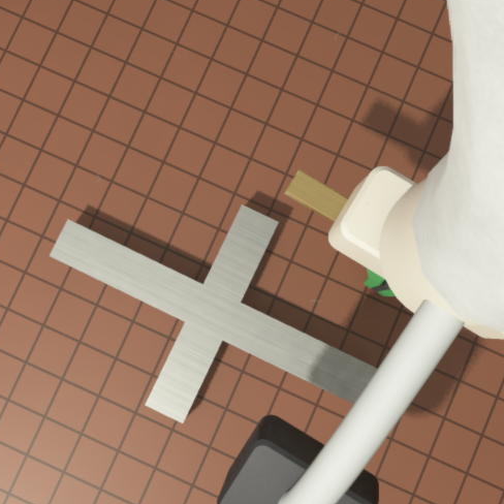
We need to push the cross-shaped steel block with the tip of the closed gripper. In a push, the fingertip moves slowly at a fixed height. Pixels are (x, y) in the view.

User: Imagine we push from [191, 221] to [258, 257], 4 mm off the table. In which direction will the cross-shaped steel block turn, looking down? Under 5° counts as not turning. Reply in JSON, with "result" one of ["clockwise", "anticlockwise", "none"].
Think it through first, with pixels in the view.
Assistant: In the view, it goes mostly right.
The center of mass is at [212, 312].
The push's line passes above the center of mass.
Pushing right, above the center of mass, turns it clockwise.
Answer: {"result": "clockwise"}
